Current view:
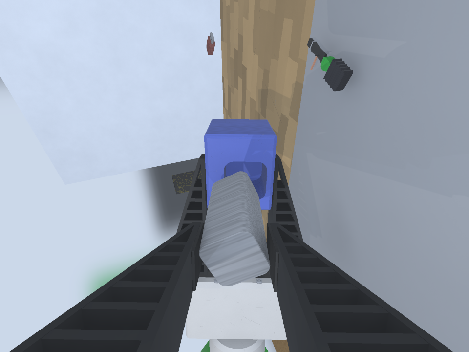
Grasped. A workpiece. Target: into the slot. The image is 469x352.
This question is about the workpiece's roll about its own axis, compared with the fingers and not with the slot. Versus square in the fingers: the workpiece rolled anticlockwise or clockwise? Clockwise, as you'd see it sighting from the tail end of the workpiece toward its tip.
Anticlockwise
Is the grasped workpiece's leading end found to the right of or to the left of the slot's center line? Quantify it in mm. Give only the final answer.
6.6 mm left
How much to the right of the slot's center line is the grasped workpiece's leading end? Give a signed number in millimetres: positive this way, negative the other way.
-6.6
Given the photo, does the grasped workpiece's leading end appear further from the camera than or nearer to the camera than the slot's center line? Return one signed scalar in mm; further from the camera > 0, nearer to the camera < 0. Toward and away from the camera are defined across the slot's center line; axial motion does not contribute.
2.1
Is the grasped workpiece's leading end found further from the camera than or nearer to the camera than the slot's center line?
Further
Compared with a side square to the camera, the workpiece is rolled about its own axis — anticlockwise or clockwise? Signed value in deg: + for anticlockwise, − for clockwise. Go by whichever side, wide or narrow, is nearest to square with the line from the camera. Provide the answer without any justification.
27
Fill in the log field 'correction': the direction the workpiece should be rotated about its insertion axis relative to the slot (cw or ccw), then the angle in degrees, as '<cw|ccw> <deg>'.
cw 27
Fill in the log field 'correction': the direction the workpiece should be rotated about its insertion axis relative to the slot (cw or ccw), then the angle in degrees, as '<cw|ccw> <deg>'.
cw 27
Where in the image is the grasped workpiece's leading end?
[235, 192]
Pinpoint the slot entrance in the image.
[245, 181]
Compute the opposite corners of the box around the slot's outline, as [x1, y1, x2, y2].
[223, 161, 267, 200]
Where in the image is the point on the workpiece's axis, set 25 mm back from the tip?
[235, 213]
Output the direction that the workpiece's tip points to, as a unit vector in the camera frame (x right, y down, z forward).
[0.01, -0.41, 0.91]
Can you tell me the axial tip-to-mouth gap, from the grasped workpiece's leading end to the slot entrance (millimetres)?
11.2
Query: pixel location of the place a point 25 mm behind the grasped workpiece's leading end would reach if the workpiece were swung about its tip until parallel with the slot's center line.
[235, 213]
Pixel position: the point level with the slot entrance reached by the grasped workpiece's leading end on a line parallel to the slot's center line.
[235, 184]
